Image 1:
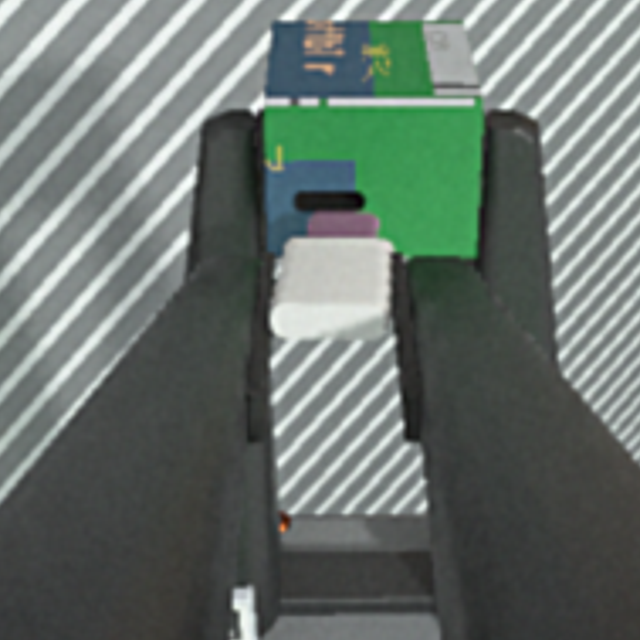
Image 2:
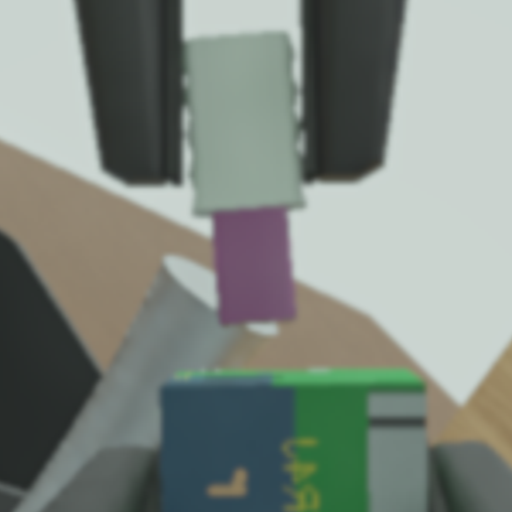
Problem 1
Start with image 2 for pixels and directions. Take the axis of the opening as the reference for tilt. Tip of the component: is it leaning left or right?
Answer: Right.

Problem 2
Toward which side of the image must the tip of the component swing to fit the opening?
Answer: Left

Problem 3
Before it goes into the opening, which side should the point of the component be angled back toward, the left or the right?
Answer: It should be angled back toward the left.

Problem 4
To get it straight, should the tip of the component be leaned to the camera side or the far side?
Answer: Lean it 9° to the far side.

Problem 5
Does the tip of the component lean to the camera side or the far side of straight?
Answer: It leans to the camera side, by 9°.

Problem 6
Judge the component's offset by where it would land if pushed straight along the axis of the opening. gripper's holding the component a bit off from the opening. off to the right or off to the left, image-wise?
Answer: to the right

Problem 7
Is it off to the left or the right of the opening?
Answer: right

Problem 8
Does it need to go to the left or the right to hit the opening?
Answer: left
